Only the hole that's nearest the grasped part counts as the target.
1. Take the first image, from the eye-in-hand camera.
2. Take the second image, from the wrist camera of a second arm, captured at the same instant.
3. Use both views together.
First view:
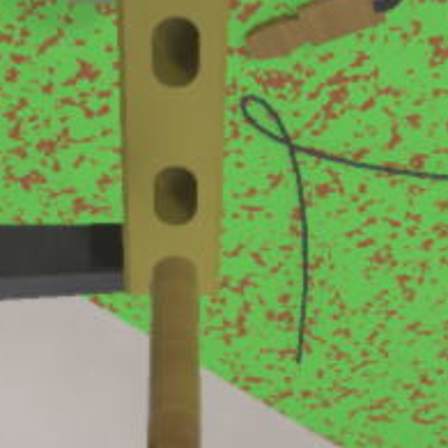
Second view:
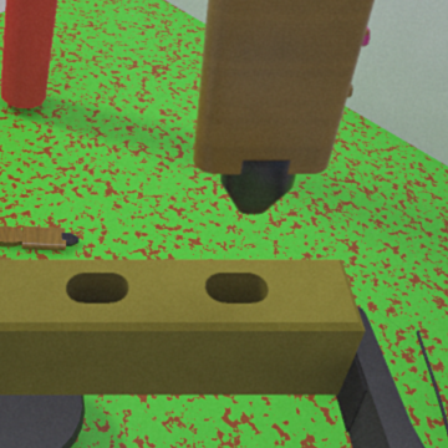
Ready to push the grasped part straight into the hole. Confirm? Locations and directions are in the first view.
Yes. It's lined up and straight, so guide it straight in.
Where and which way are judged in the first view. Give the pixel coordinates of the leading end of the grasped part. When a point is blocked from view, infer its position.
(175, 271)
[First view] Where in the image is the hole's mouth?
(175, 196)
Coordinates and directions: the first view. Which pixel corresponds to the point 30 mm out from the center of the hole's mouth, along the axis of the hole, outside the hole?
(174, 301)
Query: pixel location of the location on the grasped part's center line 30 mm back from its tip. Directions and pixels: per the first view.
(174, 397)
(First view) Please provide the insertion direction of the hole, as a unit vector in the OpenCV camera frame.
[0.02, -0.64, 0.77]
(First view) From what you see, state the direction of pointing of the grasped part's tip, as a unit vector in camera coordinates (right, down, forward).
[0.02, -0.64, 0.77]
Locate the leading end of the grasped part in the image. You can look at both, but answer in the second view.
(251, 207)
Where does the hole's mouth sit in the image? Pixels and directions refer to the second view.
(236, 287)
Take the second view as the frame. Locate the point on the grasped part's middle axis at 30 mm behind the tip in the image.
(279, 58)
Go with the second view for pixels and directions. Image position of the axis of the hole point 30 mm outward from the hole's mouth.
(257, 173)
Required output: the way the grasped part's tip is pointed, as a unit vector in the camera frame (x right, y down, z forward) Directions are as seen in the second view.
[0.00, 0.74, 0.68]
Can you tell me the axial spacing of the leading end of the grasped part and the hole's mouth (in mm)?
22 mm
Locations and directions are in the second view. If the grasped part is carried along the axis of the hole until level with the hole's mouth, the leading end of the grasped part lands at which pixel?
(236, 287)
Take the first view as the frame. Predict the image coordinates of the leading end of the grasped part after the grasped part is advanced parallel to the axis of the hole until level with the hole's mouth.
(175, 196)
